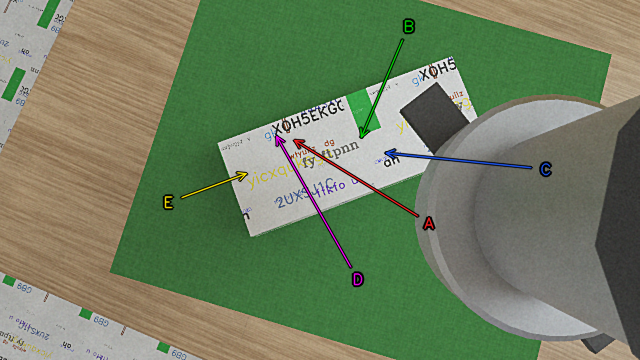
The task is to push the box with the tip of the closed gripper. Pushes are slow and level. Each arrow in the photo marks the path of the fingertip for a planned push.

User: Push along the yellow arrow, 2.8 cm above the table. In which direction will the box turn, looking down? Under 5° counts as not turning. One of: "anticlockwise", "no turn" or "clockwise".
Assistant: no turn
